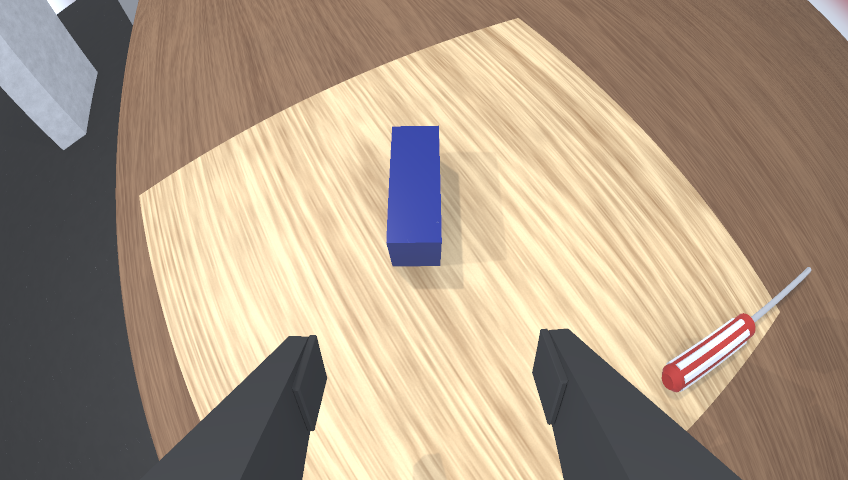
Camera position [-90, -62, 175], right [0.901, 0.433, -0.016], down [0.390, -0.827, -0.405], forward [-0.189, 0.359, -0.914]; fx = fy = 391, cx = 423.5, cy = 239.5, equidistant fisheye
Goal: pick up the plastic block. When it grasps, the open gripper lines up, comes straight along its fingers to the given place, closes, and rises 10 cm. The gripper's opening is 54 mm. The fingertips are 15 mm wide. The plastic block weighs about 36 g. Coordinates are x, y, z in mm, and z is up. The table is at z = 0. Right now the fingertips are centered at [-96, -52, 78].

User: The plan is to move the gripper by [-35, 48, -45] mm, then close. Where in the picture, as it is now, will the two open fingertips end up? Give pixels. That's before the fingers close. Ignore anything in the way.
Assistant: [337, 226] and [469, 222]

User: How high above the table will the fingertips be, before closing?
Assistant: 33 mm

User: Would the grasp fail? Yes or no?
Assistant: Yes
